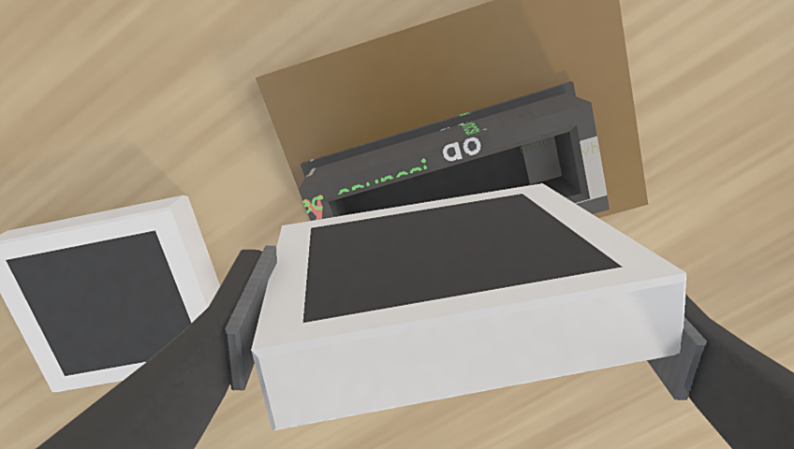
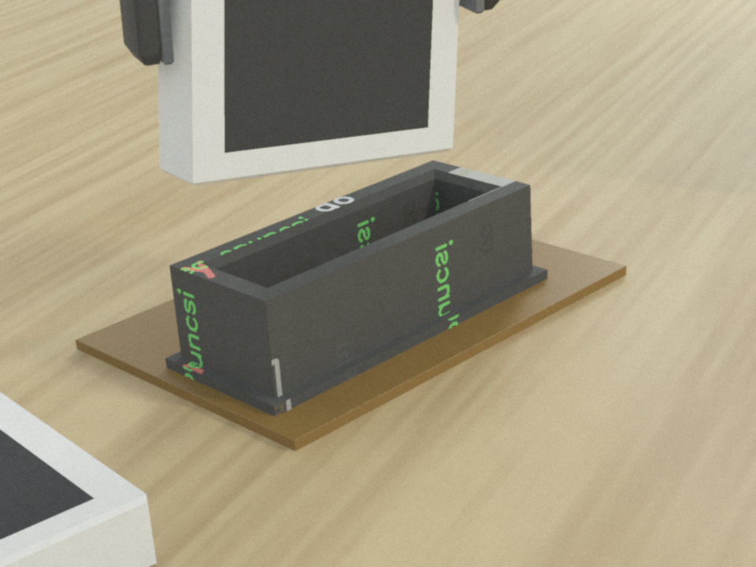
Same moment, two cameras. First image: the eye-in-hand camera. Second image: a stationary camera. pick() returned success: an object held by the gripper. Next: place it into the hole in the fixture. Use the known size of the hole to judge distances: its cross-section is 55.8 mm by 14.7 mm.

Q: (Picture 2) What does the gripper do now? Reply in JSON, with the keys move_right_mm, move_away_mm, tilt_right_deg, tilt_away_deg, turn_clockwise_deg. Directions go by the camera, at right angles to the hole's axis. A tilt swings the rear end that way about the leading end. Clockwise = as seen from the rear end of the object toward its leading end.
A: {"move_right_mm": 7.2, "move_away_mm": 5.6, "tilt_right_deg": -6, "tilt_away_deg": -5, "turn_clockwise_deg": -10}
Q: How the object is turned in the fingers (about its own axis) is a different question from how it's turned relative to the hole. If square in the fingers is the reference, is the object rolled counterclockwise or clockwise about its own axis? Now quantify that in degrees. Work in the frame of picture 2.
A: Counterclockwise, 10 deg
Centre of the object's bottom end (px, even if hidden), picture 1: (417, 230)
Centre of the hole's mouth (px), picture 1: (454, 199)
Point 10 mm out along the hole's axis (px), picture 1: (459, 214)
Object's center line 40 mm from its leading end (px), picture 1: (466, 327)
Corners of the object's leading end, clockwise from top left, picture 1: (286, 227), (537, 186), (539, 232), (296, 273)
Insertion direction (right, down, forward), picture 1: [0.01, -0.35, 0.94]
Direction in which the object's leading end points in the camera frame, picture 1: [-0.12, -0.32, 0.94]
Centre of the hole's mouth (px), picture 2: (358, 223)
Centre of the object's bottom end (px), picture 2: (311, 161)
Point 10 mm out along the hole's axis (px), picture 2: (354, 170)
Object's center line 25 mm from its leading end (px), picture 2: (314, 15)
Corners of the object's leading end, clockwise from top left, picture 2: (165, 172), (413, 140), (446, 151), (195, 186)
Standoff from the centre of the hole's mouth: 14 mm
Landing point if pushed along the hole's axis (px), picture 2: (318, 237)
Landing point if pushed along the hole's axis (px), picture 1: (415, 207)
